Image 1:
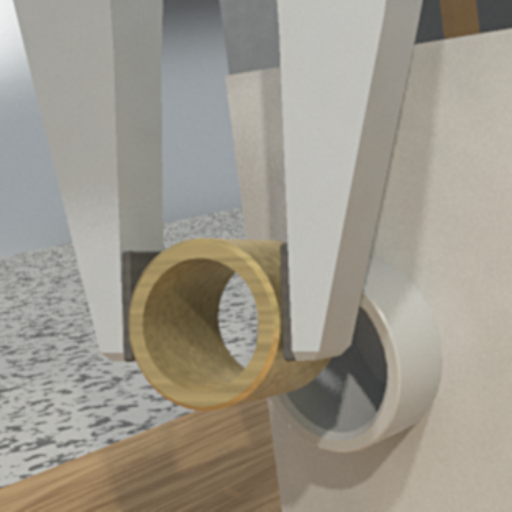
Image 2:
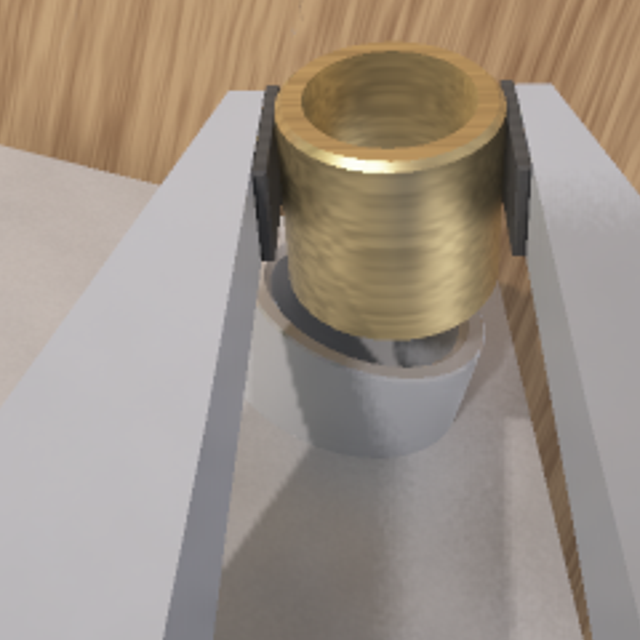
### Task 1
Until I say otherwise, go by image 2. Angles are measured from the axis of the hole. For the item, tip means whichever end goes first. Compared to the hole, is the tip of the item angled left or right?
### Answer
Right.
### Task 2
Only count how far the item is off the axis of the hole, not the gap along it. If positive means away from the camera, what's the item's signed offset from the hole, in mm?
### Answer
-11.3 mm
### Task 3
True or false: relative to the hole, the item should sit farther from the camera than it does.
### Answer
True
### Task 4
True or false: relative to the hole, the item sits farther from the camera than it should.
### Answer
False
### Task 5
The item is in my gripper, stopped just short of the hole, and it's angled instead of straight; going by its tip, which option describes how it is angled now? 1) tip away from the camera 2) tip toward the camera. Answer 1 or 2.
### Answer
1
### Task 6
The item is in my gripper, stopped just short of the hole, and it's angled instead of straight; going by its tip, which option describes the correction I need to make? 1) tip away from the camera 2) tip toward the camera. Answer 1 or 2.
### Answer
2
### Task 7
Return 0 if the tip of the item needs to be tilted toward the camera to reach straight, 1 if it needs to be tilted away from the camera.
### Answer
0
